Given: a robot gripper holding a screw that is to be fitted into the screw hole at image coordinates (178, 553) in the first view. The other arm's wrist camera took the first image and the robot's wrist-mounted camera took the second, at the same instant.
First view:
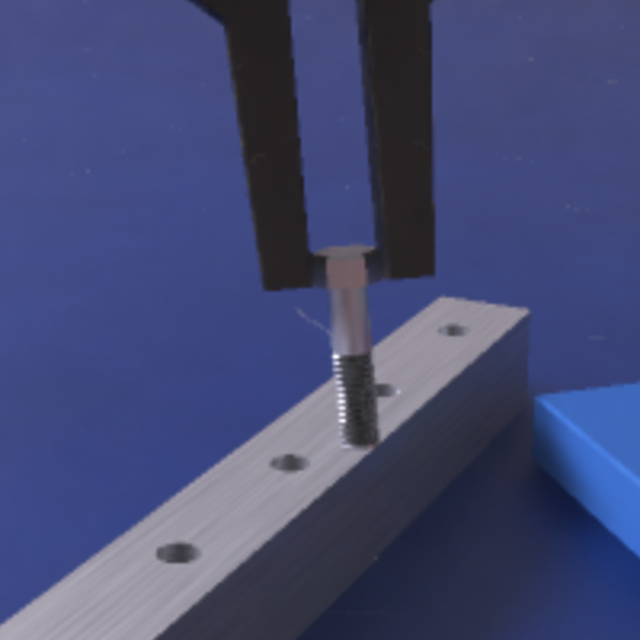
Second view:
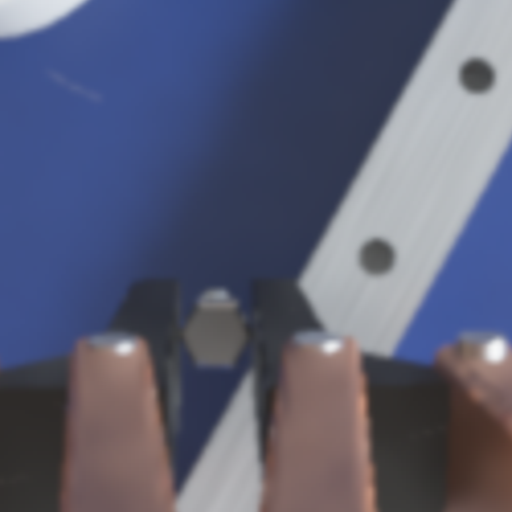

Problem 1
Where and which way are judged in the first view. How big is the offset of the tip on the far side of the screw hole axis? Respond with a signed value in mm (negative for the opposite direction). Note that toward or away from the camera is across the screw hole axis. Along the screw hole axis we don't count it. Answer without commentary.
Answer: 8.0
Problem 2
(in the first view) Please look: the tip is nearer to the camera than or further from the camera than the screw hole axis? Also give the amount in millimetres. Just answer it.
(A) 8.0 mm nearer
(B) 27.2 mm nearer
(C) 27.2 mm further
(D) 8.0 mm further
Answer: D
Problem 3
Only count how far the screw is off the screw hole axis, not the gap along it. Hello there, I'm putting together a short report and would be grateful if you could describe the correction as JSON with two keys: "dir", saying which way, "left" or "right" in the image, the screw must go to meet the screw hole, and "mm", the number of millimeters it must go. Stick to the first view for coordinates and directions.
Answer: {"dir": "left", "mm": 21.9}
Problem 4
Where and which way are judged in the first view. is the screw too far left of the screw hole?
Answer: no
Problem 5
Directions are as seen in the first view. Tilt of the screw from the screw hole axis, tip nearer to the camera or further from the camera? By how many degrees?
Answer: 7.6° nearer
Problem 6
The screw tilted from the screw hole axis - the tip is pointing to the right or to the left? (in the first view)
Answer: right
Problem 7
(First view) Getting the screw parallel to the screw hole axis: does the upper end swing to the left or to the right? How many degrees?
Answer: 5.2° right
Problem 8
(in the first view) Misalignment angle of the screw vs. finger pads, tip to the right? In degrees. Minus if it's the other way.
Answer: 0.0
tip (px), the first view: [360, 444]
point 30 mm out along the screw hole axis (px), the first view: [172, 313]
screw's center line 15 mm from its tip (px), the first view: [350, 323]
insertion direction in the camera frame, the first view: [-0.04, 0.97, 0.26]
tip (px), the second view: [215, 307]
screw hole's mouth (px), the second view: [376, 257]
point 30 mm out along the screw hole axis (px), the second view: [384, 249]
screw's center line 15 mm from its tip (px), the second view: [215, 324]
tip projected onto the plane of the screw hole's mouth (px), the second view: [221, 307]
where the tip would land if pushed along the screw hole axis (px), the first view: [359, 523]
